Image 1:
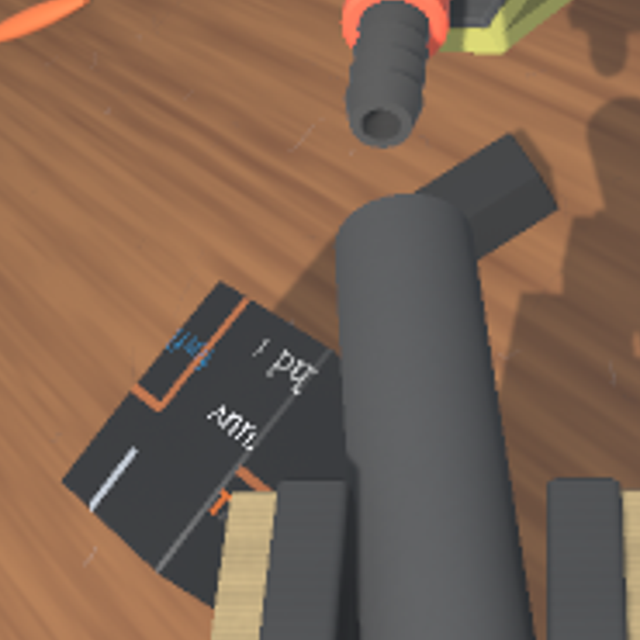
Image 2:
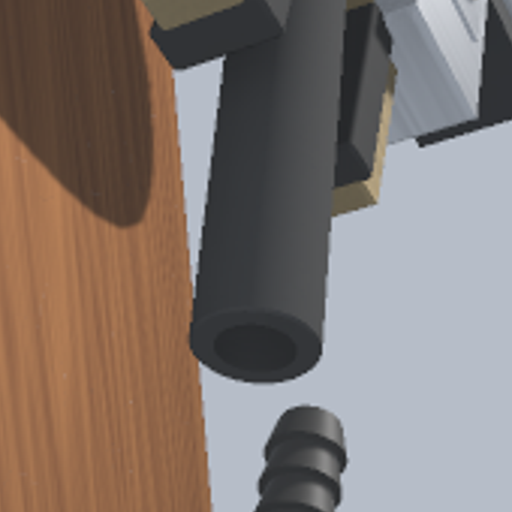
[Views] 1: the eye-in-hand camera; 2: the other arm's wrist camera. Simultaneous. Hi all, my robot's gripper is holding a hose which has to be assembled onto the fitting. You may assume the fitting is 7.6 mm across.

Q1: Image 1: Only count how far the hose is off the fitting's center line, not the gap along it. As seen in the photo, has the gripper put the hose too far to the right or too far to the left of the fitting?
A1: It has put it too far to the right.
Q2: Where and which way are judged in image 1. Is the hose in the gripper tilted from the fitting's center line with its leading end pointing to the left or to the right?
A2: left
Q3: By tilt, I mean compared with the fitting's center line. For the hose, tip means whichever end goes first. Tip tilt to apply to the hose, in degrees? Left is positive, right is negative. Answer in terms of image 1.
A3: -8°
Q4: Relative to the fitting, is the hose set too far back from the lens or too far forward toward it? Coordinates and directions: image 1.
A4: Too far back from the lens, 5.6 mm.
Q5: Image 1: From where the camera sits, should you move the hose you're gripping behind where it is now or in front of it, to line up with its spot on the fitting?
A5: In front
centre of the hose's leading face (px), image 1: [404, 241]
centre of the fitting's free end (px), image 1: [380, 124]
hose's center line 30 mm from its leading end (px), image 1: [433, 518]
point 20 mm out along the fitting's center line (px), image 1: [360, 281]
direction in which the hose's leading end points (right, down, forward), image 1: [-0.15, -0.83, 0.54]
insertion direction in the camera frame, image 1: [-0.01, -0.84, 0.55]
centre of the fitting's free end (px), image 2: [310, 426]
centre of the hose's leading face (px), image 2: [255, 348]
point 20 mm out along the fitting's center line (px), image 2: [336, 271]
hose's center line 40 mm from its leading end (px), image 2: [284, 50]
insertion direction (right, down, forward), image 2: [-0.06, 0.78, -0.62]
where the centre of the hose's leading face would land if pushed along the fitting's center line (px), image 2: [239, 425]
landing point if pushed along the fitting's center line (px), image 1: [410, 172]
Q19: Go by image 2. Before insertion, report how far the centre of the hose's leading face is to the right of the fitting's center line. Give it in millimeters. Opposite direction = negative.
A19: -6.3
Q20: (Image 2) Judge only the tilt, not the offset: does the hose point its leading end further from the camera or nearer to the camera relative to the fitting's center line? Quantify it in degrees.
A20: further, 6°
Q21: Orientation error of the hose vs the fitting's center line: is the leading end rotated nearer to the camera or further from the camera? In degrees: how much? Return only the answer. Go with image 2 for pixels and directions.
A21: further, 6°
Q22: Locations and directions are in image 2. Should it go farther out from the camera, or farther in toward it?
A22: Farther in toward the camera, 1.7 mm.
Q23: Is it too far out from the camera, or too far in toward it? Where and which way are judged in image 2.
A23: Too far out from the camera, 1.7 mm.
